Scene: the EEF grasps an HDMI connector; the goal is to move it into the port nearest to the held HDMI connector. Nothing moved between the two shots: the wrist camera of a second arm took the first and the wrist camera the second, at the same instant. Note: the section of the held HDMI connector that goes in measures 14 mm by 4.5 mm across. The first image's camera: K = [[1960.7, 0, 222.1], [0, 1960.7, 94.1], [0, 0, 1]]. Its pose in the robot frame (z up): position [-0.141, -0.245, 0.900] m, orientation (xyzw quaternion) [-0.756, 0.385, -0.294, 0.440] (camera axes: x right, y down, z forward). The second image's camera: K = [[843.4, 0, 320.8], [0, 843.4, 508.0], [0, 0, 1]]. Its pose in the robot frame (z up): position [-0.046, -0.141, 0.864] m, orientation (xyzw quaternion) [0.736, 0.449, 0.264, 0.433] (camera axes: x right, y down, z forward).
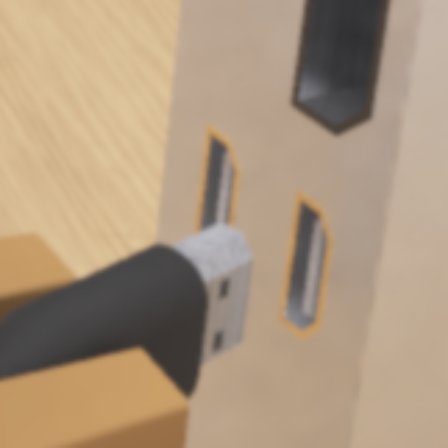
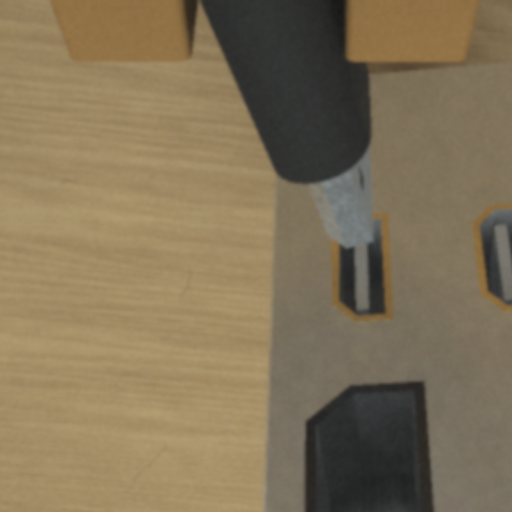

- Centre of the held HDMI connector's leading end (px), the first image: (232, 290)
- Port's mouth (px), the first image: (306, 270)
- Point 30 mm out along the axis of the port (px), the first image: (60, 344)
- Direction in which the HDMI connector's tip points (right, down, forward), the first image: [0.66, -0.27, 0.70]
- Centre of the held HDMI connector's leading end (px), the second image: (350, 198)
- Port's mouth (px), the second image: (361, 266)
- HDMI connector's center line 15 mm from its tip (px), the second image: (302, 63)
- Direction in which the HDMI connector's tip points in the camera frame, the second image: [0.31, 0.46, 0.83]
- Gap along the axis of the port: 10 mm
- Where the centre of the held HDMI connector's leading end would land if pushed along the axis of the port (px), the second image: (356, 271)
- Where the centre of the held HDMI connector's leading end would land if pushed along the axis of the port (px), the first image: (310, 267)
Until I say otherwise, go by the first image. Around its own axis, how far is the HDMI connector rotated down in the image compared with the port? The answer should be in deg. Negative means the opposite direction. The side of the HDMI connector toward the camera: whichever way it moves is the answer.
0.0
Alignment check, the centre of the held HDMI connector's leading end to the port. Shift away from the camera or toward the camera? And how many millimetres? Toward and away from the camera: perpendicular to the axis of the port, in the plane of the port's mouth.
Away, 1 mm
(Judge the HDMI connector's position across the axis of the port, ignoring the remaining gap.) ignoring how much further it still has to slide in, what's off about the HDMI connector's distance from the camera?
it's too close
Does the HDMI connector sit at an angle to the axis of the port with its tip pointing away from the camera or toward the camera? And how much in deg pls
Away, 9.6°
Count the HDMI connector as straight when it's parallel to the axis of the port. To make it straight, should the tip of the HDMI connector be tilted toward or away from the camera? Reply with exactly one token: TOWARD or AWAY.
TOWARD
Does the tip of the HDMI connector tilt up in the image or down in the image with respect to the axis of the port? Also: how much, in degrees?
Up, 7.7°
